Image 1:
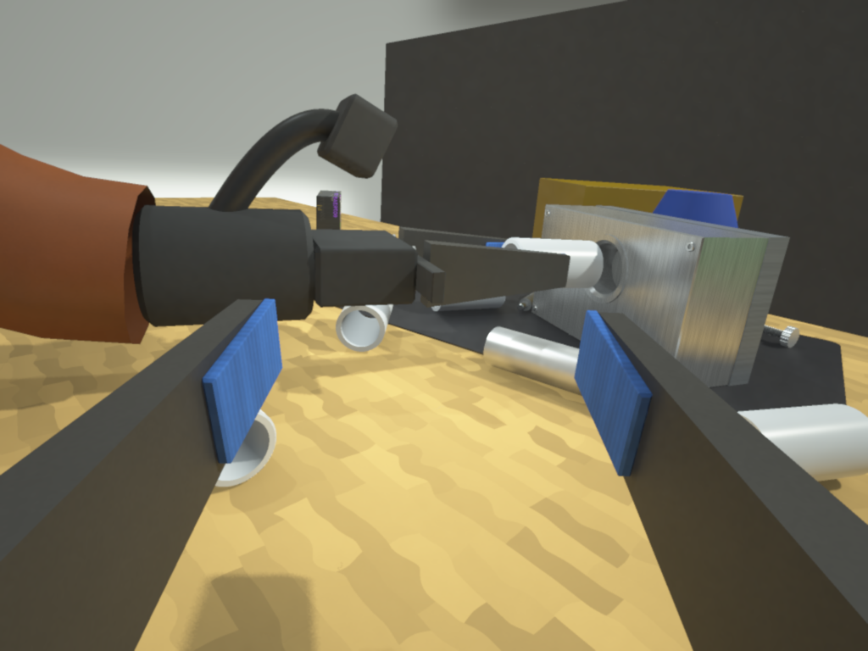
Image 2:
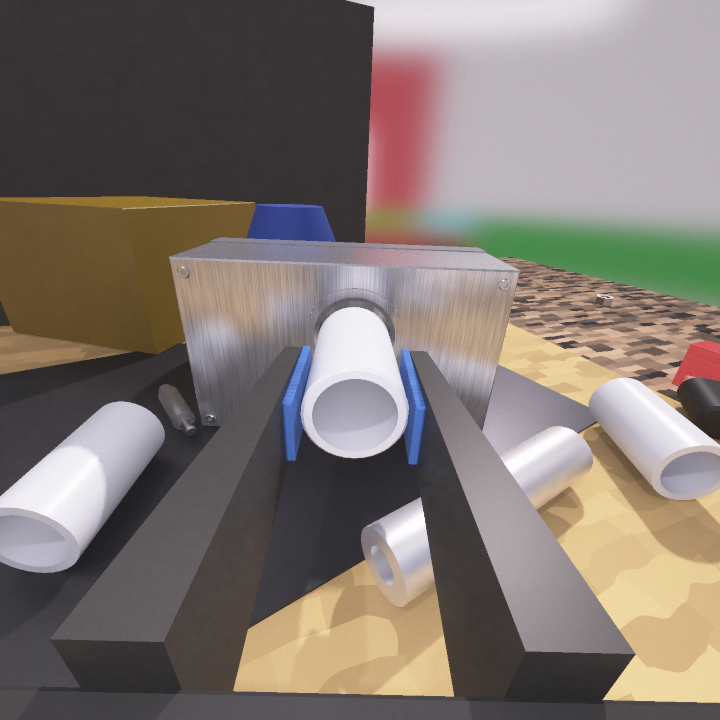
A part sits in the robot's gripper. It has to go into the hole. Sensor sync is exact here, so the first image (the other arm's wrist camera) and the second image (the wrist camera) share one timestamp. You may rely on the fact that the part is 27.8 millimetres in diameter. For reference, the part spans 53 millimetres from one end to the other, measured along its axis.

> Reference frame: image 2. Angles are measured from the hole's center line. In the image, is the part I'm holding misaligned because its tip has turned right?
No

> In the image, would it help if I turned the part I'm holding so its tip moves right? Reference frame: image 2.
Yes

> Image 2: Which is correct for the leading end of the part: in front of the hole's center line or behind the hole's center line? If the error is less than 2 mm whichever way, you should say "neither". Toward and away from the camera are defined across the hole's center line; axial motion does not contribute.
In front

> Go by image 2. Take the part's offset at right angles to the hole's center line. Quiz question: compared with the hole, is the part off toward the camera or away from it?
Toward it

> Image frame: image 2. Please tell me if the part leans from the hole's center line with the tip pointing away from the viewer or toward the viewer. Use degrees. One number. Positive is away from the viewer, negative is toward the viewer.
2

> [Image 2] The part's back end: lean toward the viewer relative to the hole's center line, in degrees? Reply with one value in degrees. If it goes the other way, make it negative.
2
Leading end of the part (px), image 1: [587, 264]
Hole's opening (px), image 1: [602, 269]
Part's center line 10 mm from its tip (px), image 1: [573, 264]
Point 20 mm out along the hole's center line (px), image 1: [574, 269]
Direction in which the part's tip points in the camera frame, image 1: [0.92, -0.03, 0.38]
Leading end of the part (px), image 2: [353, 341]
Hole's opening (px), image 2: [354, 337]
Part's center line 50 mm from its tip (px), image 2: [355, 411]
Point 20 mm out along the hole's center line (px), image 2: [353, 357]
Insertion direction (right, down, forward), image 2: [0.00, -0.44, 0.90]
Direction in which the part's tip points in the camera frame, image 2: [-0.02, -0.41, 0.91]
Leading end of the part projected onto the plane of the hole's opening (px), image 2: [354, 331]
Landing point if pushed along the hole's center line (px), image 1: [602, 264]
